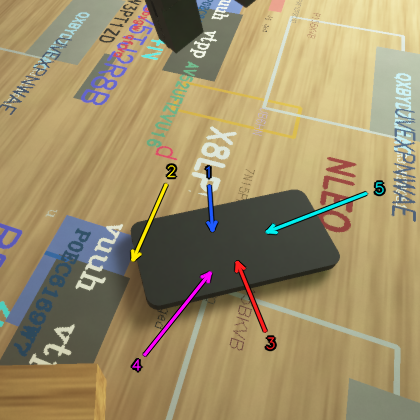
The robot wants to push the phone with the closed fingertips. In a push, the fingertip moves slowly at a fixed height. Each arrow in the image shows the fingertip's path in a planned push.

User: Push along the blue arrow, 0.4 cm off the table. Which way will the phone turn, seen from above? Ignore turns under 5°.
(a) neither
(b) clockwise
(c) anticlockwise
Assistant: c

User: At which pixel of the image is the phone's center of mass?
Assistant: [231, 244]

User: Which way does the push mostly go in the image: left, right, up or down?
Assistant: down

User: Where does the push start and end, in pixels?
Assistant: From [209, 186] to [212, 230]
